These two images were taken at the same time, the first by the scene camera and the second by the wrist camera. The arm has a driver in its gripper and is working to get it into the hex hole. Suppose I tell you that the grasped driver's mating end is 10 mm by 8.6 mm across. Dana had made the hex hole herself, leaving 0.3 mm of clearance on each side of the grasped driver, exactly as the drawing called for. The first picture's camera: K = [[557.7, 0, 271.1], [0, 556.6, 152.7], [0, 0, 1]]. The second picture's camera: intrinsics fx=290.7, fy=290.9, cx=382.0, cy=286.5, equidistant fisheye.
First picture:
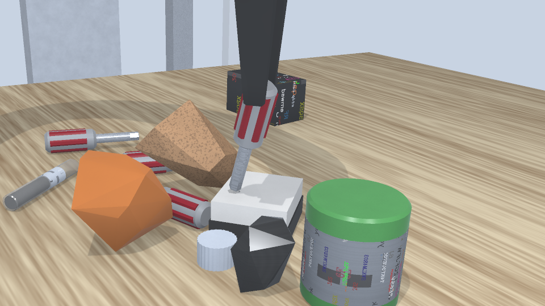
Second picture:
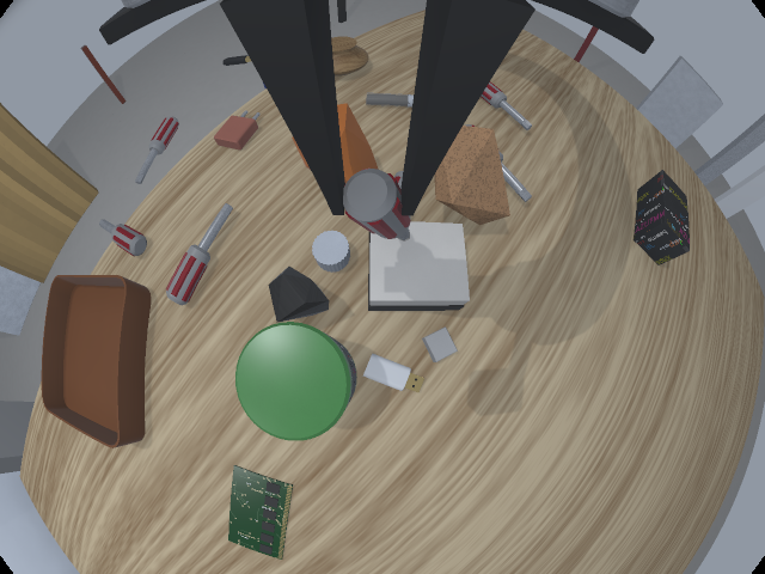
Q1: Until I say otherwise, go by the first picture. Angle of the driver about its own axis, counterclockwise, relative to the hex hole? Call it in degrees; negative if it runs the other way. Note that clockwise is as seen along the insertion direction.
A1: 0.0
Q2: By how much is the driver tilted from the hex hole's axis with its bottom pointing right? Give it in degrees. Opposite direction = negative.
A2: -10.2
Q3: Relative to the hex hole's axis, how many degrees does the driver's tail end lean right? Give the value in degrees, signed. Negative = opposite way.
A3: +10.2
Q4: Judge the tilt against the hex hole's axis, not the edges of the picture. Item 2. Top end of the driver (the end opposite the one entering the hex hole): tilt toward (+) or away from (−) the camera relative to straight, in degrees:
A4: 18.3°
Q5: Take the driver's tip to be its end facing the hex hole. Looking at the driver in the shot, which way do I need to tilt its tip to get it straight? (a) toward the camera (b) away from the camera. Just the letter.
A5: a
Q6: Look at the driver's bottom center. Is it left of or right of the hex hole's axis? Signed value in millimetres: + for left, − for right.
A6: -0.6
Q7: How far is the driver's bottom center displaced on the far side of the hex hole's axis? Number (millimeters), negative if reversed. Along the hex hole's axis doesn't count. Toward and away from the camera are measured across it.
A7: -0.5
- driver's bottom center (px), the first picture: (234, 187)
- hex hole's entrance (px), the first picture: (233, 191)
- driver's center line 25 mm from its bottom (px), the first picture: (241, 163)
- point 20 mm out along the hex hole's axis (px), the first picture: (234, 167)
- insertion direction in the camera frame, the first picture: [-0.05, 0.94, 0.34]
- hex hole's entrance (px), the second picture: (403, 235)
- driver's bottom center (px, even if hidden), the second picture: (403, 234)
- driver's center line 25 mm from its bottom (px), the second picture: (397, 227)
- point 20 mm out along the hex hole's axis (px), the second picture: (406, 222)
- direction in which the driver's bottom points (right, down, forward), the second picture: [0.21, -0.01, 0.98]
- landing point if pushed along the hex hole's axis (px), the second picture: (403, 235)
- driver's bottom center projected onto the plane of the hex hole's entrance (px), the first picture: (234, 191)
